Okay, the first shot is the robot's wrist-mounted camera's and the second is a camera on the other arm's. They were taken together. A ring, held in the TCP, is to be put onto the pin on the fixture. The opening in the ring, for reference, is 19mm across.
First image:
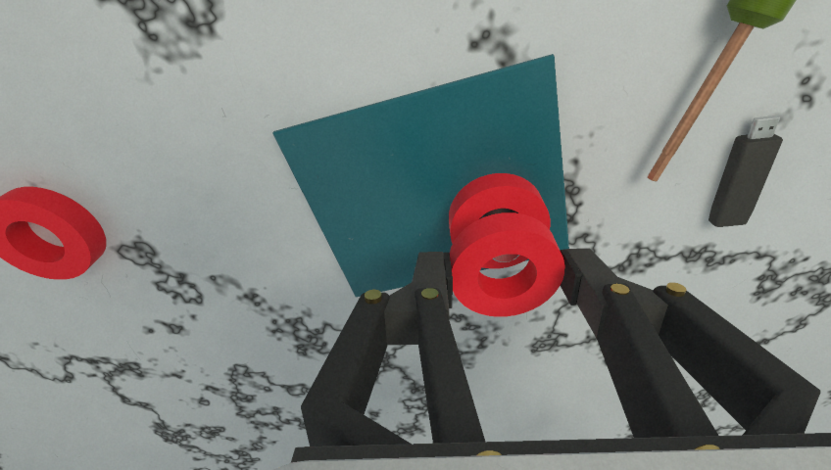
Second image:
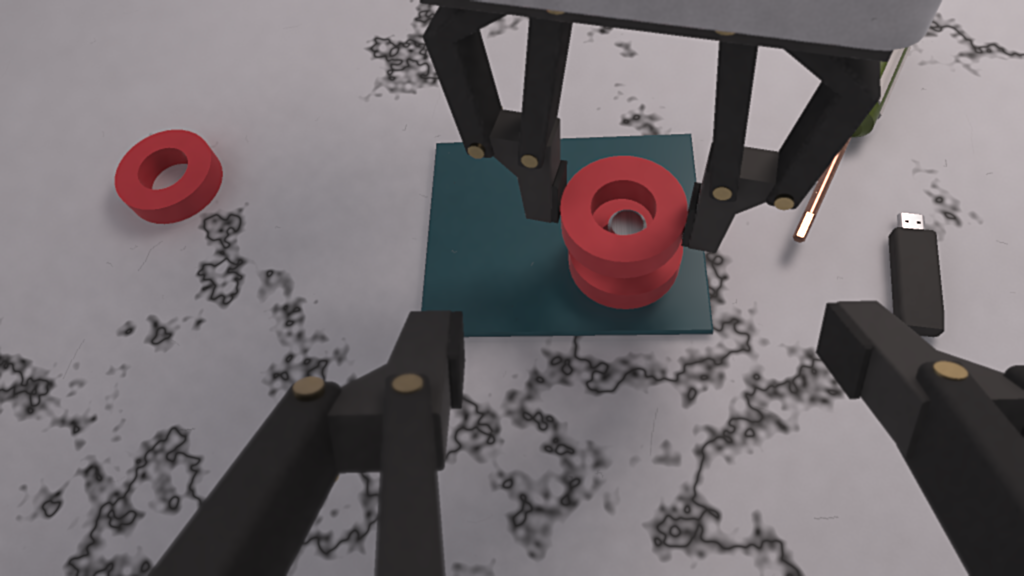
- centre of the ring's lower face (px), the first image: (502, 257)
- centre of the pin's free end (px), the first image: (506, 250)
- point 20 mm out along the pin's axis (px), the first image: (517, 290)
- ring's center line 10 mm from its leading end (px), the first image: (507, 276)
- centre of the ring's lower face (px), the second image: (621, 225)
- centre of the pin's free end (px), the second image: (627, 223)
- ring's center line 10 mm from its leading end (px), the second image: (623, 207)
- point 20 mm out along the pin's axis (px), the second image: (631, 185)
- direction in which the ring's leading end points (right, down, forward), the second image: [0.09, 0.45, 0.89]
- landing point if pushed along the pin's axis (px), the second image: (621, 227)
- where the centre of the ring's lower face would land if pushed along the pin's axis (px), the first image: (501, 255)
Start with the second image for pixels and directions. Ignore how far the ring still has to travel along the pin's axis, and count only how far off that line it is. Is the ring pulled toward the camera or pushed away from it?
pulled
